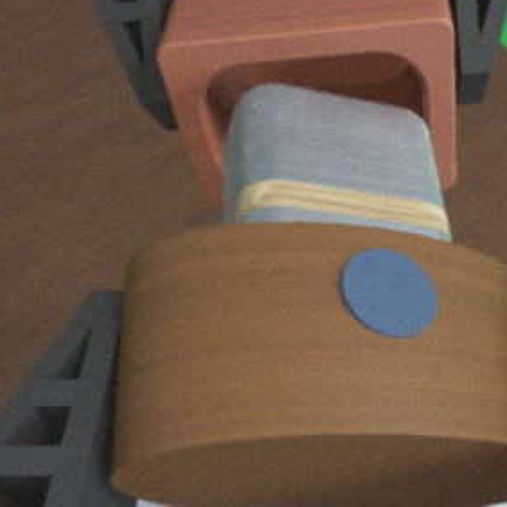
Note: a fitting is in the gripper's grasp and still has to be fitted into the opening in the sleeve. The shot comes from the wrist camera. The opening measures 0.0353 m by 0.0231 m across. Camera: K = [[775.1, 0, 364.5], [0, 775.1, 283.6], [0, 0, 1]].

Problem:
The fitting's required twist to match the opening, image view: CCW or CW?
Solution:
CCW

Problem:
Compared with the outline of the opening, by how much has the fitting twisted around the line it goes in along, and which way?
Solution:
Clockwise, 25°.

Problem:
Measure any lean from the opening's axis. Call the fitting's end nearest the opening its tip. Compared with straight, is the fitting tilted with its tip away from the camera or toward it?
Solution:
It's tilted with its tip toward the camera.

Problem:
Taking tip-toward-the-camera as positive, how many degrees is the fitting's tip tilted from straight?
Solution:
10 degrees

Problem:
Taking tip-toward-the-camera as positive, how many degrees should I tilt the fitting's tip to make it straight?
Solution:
-10 degrees

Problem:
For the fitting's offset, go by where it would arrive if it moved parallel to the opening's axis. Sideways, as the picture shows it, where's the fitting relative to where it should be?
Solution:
Too far right

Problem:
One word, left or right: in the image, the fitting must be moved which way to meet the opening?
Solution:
left

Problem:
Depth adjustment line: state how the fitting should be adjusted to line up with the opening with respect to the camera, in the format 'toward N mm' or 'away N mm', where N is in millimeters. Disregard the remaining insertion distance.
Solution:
away 1.5 mm

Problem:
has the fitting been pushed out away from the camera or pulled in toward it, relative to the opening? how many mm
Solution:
pulled in toward the camera, 1.5 mm

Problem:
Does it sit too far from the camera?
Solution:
No.

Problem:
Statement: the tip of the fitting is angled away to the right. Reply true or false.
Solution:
false

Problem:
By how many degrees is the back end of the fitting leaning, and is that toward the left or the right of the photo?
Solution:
5°, toward the right.

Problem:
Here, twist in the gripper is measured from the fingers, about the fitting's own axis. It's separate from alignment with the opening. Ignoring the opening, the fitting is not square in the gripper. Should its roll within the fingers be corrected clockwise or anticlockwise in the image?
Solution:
Anticlockwise

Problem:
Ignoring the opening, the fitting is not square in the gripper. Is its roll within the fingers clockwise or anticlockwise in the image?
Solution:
Clockwise

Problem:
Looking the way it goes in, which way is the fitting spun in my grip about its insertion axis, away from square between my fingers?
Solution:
Clockwise
